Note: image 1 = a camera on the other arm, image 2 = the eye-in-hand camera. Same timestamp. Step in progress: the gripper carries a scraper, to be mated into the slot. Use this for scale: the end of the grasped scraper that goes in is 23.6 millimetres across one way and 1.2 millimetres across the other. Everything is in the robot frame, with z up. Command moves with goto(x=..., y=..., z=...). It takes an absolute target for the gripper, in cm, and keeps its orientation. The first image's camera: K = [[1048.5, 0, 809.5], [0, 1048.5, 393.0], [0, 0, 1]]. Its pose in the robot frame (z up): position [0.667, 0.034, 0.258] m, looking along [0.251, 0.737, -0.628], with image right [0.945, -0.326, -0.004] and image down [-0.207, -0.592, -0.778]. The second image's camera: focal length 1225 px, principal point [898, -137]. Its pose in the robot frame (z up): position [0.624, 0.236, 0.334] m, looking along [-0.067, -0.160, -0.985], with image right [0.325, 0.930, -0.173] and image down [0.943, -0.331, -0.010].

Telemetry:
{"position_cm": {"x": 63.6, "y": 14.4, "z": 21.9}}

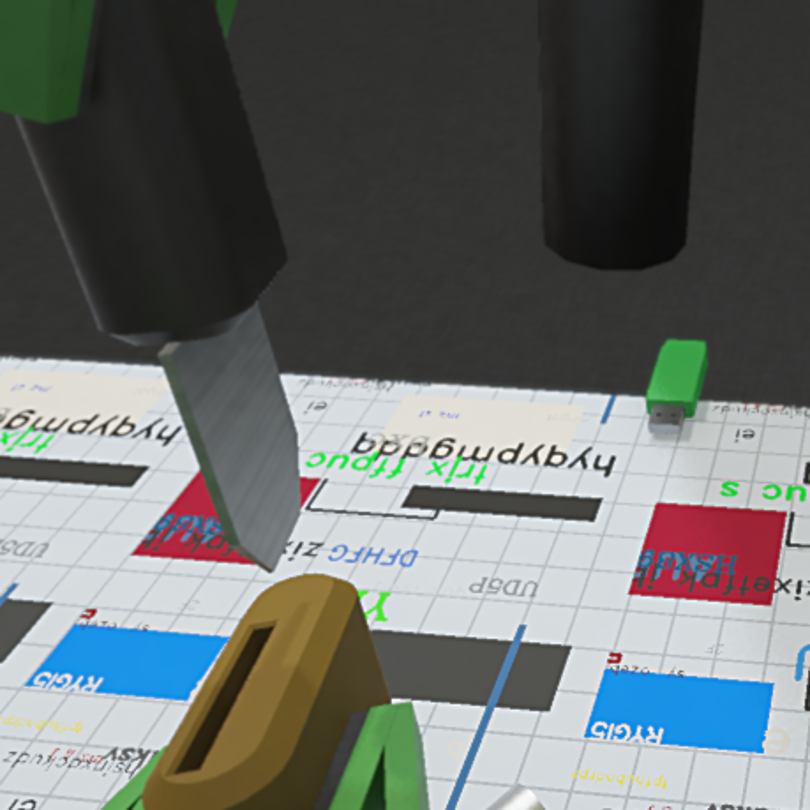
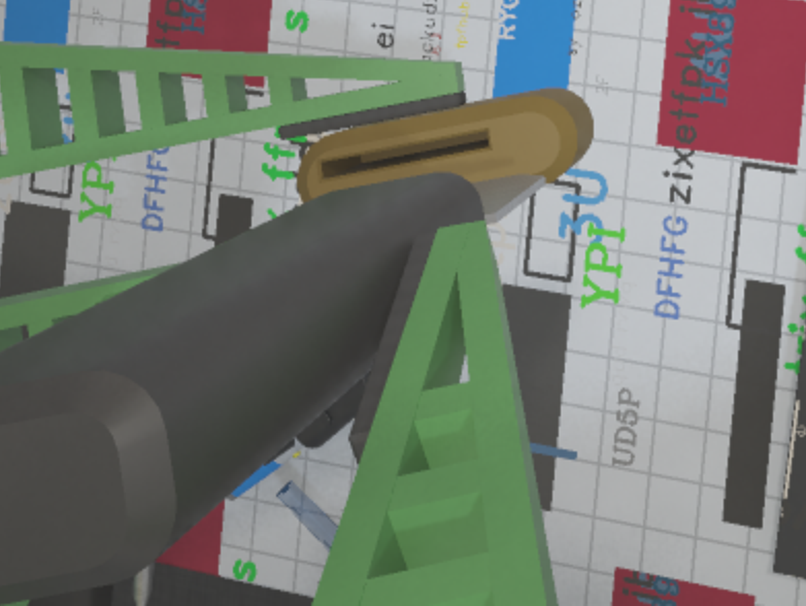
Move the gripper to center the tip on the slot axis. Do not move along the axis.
goto(x=62.9, y=13.2, z=22.2)
